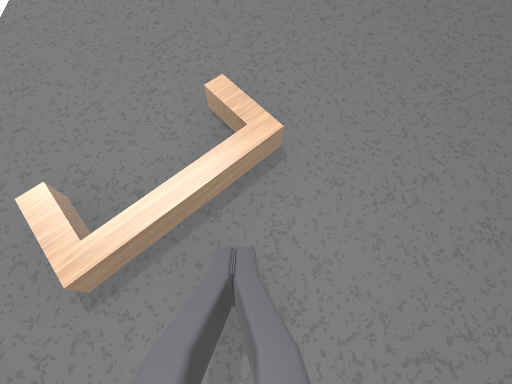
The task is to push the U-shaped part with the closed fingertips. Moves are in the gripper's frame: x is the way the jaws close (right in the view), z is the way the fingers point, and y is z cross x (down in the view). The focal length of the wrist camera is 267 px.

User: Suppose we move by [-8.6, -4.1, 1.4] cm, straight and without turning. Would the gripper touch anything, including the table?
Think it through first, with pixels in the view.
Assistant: Path of the gripper's tip: [235, 262] to [68, 182]
Height above the table: 1.1 cm to 3.3 cm
After 4.1 cm, a finger hits the U-shaped part at [144, 228].
Answer: Yes.
